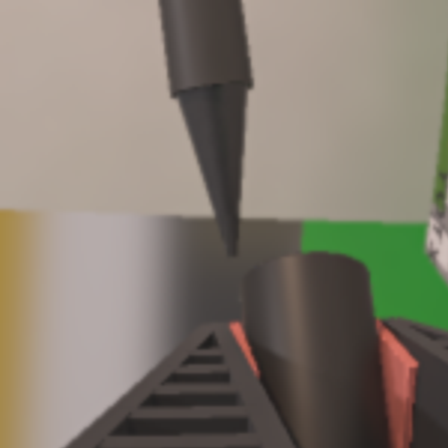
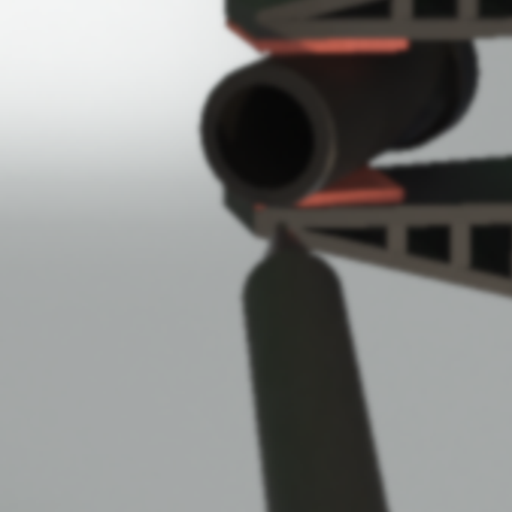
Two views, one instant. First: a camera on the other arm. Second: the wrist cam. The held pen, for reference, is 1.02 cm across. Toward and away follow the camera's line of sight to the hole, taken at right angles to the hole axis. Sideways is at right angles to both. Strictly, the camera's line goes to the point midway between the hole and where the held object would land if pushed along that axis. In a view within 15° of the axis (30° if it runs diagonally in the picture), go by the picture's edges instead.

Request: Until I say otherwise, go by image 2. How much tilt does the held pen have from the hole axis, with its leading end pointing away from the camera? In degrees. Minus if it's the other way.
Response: 19.9
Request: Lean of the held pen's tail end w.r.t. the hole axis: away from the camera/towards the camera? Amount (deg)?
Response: towards, 19.9°
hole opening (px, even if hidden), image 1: x=304, y=278
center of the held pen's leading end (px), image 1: x=232, y=257
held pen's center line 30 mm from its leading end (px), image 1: x=201, y=11
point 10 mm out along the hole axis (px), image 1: x=297, y=206
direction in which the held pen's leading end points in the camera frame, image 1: [0.12, 0.99, -0.07]
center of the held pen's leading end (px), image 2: x=281, y=225
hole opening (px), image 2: x=265, y=137
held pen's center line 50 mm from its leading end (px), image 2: x=313, y=425
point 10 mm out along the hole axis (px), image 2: x=226, y=156
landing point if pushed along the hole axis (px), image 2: x=287, y=221
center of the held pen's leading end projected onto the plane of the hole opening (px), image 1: x=233, y=270
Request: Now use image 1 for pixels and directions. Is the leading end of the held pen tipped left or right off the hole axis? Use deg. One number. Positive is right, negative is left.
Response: 1.9
